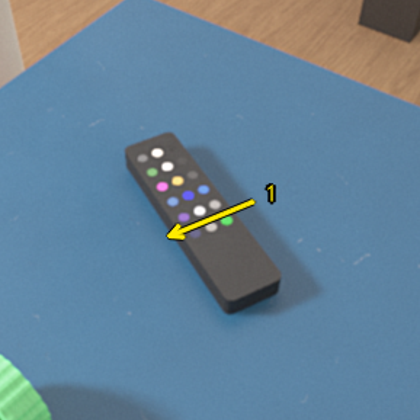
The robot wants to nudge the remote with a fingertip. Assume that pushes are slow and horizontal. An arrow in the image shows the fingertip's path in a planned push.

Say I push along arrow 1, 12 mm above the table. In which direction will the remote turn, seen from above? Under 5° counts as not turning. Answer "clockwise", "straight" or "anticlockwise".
clockwise
